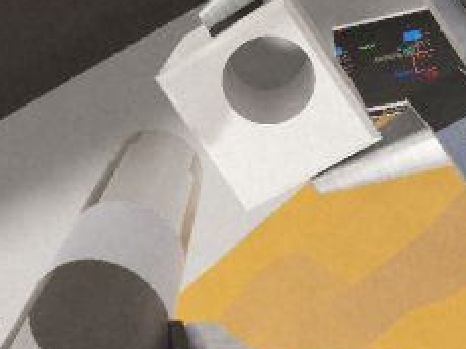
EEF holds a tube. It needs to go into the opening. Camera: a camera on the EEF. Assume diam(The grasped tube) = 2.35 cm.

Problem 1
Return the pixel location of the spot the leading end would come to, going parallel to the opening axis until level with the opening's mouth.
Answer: (168, 143)

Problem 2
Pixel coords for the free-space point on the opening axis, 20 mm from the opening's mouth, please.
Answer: (268, 99)

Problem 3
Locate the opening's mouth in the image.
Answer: (267, 80)

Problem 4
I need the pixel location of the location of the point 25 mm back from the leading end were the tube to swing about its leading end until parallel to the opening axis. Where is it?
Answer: (139, 210)

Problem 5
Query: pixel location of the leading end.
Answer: (156, 171)

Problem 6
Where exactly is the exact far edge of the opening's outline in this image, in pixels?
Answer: (256, 122)

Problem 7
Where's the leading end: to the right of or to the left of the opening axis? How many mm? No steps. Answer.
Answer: 22 mm left

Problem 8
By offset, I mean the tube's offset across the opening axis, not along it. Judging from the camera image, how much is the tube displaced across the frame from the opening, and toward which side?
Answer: 22 mm toward the left

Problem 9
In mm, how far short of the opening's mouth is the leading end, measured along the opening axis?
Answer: Can't tell exactly from nearly end-on: probably 8 to 28 mm. A look from the side would settle it.

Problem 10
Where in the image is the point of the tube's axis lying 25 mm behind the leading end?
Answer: (140, 212)

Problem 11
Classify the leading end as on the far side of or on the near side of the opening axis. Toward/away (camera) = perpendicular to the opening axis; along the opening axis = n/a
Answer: far side

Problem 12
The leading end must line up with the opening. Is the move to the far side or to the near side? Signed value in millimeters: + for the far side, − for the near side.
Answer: -24

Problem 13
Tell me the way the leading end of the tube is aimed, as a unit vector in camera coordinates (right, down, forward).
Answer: [0.25, -0.29, 0.92]
